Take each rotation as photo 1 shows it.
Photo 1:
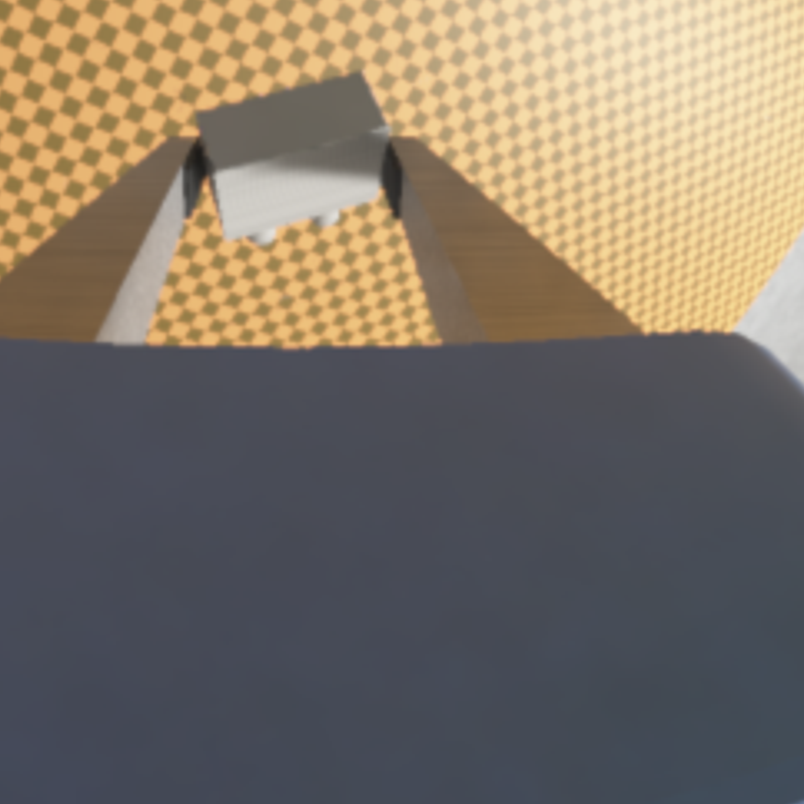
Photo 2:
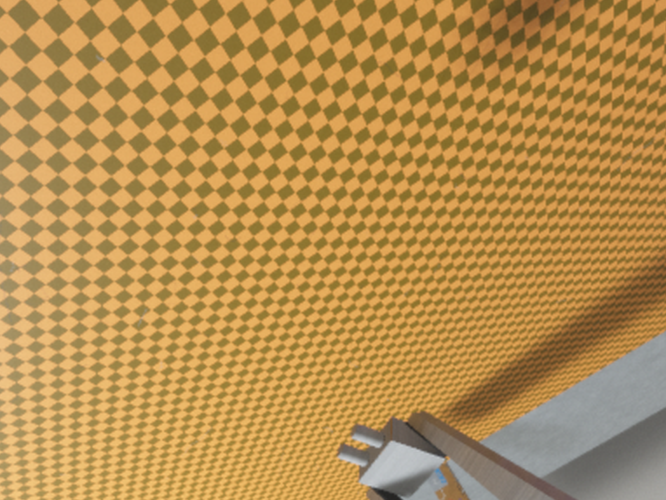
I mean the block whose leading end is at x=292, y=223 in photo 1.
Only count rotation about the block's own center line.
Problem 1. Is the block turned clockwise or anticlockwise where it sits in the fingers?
anticlockwise
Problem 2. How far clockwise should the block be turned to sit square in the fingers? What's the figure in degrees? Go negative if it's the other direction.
+18
